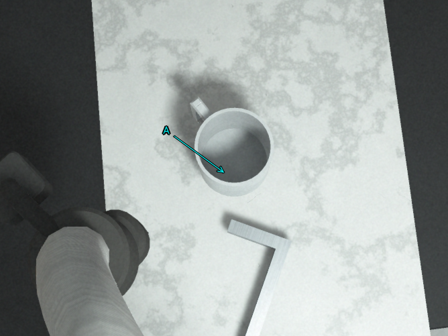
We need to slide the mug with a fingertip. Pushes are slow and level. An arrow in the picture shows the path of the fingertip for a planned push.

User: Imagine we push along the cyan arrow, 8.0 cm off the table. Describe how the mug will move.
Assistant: It slides, and turns counterclockwise by about 40° (seen from above).
